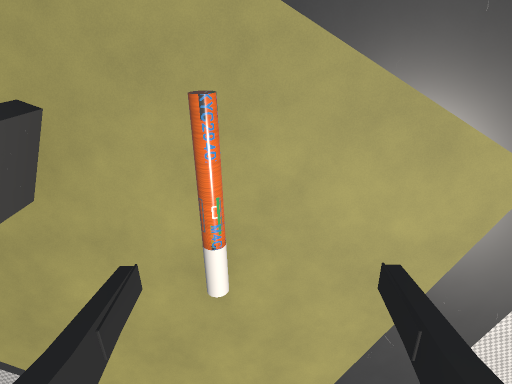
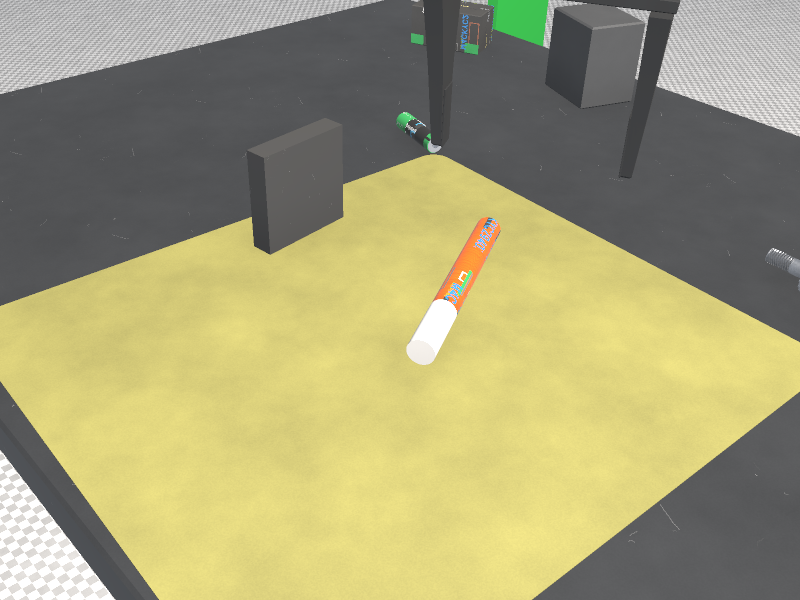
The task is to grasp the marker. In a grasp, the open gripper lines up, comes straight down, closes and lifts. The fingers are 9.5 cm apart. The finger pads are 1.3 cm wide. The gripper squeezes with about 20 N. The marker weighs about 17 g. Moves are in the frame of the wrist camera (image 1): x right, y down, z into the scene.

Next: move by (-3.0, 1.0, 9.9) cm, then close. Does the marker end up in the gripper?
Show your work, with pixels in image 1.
Open fingertips: (147, 254) and (281, 253)
Their height above the table: 0.7 cm
Way in: clear.
The fingers overlap it by 1.0 cm from their tips.
Width at the pads: 1.5 cm
Once gripped, the pads press on it head-on.
Weight: about 17 g
Center of mass: (211, 204), 3.9 cm horizontally from the middle of where it's gripped
The pads can hold that.
Answer: Yes.

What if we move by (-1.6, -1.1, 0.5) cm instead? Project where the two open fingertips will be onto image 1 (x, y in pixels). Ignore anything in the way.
(105, 248) and (335, 246)

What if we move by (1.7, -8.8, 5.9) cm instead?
(205, 99) and (369, 96)

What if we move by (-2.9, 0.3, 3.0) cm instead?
(103, 265) and (295, 264)

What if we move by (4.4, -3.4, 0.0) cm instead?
(250, 192) and (492, 189)
